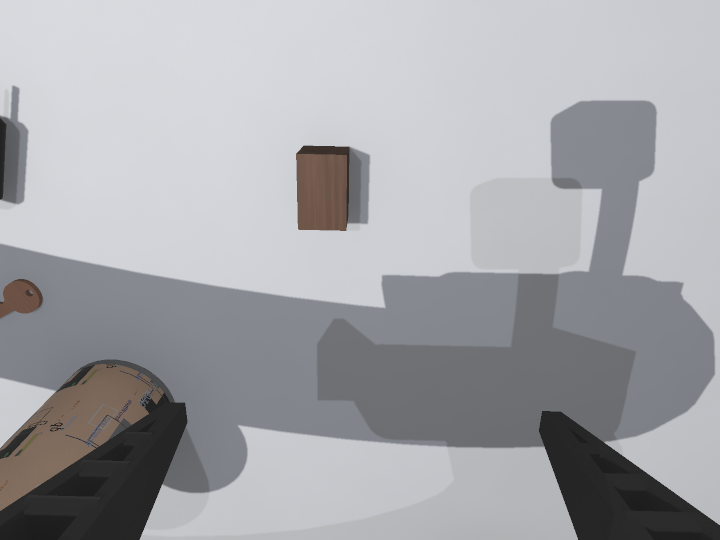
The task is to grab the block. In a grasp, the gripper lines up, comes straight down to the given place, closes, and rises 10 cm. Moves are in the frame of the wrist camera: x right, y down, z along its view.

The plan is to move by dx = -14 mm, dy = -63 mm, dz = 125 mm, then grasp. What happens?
It's held firmly, and lifts cleanly.

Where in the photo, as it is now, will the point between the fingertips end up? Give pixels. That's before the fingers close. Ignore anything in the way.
(332, 211)

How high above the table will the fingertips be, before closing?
11 mm

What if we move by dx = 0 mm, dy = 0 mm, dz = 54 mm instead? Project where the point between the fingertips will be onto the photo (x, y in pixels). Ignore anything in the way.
(361, 371)

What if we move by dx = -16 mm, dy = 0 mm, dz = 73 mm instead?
(319, 361)

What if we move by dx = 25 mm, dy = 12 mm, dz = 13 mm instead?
(458, 448)

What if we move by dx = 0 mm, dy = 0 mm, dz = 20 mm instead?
(362, 396)

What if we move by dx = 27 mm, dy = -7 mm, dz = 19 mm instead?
(459, 371)

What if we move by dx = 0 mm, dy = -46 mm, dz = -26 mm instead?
(363, 209)

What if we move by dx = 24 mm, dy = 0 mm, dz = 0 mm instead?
(462, 416)
